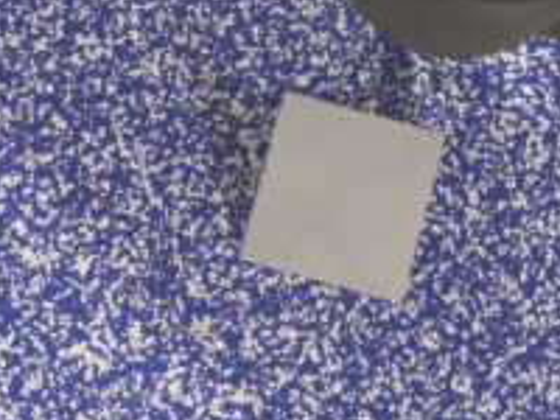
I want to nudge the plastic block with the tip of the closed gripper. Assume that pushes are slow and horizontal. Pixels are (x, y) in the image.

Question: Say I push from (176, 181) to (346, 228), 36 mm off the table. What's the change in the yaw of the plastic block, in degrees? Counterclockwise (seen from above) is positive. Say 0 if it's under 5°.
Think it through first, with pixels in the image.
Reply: In the image, it goes mostly right.
The center of mass is at (337, 199).
The push's line passes below the center of mass.
Pushing right, below the center of mass, turns it counterclockwise.
Answer: 28
